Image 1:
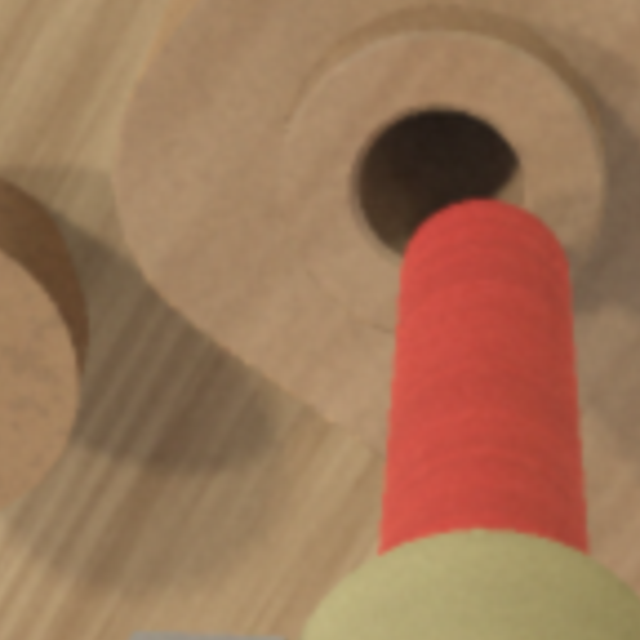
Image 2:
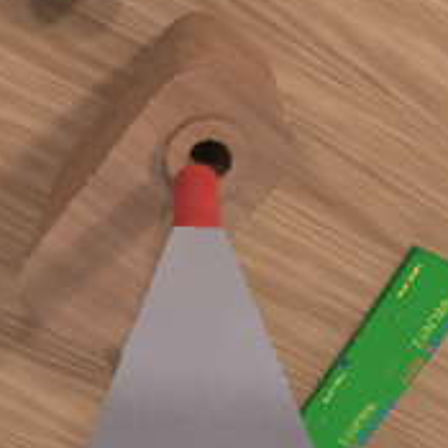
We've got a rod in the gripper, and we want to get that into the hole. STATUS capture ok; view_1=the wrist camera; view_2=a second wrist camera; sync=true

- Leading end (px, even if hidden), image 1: (485,275)
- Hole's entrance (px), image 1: (441,191)
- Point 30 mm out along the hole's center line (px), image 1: (426,391)
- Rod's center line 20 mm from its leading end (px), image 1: (484,414)
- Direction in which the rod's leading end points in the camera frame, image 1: [0.01, -0.42, 0.91]
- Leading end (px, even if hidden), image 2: (196,182)
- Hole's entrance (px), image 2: (209,161)
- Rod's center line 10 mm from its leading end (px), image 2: (196,201)
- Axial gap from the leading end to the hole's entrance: 6.1 mm
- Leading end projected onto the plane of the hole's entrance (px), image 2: (196,172)
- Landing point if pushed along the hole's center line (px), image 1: (486,238)
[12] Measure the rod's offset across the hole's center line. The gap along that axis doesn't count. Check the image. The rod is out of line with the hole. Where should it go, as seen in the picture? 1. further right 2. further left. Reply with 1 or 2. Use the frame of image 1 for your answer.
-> 2
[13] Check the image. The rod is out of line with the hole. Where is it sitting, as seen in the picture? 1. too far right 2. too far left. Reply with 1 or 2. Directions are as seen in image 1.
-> 1
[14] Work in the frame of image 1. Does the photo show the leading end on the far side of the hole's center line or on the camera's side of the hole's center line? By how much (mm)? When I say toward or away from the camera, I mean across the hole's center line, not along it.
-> 2.8 mm to the far side
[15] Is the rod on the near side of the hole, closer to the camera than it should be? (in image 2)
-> No
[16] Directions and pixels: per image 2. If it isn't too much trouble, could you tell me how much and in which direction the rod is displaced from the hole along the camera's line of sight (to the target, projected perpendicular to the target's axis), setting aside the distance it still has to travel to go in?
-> 2.6 mm away from the camera
